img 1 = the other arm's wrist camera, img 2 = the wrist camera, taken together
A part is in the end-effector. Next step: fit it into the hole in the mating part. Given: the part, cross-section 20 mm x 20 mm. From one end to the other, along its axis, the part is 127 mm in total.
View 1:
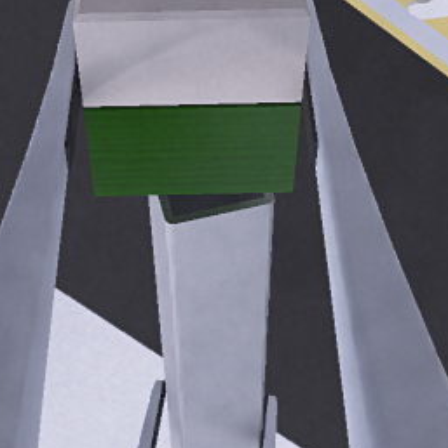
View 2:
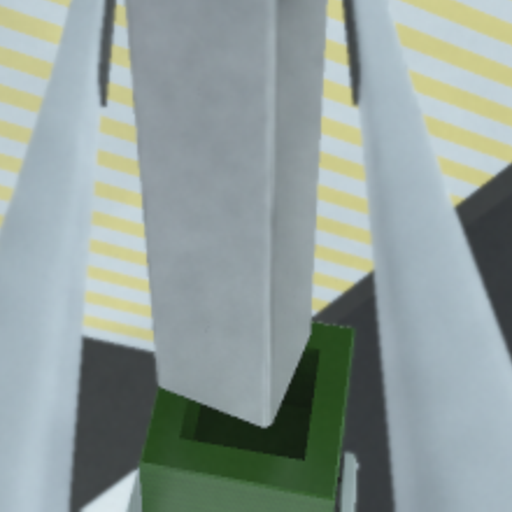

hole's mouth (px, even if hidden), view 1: (191, 122)
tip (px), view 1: (207, 171)
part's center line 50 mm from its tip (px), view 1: (210, 316)
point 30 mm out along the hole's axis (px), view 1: (192, 224)
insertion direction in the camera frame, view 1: [-0.03, -0.73, -0.68]
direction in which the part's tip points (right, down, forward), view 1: [-0.04, -0.73, -0.68]
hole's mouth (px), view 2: (251, 392)
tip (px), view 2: (235, 355)
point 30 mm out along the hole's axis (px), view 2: (254, 289)
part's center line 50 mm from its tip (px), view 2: (232, 156)
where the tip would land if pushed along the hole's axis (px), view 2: (234, 395)
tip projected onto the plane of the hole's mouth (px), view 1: (207, 126)
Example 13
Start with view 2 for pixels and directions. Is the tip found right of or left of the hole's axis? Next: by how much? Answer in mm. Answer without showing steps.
left, 2.9 mm
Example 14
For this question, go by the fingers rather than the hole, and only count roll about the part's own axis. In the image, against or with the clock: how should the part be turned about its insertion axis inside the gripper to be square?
against the clock
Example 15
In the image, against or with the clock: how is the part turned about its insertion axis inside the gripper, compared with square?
with the clock
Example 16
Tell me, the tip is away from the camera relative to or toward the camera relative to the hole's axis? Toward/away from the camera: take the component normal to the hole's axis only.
toward
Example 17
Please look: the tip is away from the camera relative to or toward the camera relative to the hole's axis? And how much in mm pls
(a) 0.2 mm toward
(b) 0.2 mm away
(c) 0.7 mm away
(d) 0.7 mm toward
d
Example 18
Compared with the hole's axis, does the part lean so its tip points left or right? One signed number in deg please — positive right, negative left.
1
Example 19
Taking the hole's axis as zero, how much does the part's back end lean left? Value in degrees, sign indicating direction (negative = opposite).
1
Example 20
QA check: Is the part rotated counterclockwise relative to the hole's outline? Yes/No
No
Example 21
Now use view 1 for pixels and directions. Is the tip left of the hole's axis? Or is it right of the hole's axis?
right
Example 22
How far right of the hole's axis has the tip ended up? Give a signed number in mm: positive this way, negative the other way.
2.8
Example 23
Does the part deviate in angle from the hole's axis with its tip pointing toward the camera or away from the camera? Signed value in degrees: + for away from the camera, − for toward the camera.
0
